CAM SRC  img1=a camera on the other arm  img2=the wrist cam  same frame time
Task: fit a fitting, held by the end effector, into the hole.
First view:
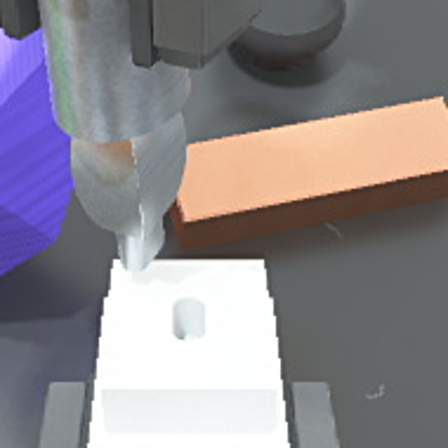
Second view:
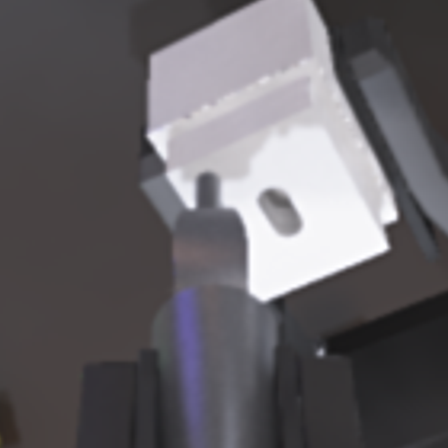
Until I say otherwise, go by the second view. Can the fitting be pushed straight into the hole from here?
No. Tilt the fitting's back end 8° closer to the camera, pivoting on its tip. Roll it 27° counterclockwise, as seen from its back end. Move the fitting 7 mm right and 5 mm farther from the camera. Then slide it straight in.
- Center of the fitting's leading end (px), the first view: [143, 253]
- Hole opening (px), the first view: [188, 318]
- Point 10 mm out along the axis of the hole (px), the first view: [188, 236]
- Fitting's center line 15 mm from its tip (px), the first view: [127, 133]
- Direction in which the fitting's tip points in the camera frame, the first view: [0.06, 0.61, 0.79]
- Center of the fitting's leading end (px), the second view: [208, 194]
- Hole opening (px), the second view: [280, 212]
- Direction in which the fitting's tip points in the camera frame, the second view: [-0.04, -0.79, 0.61]
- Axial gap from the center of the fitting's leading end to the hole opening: 3 mm
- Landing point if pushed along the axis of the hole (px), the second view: [207, 179]
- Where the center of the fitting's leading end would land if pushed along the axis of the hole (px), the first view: [144, 274]
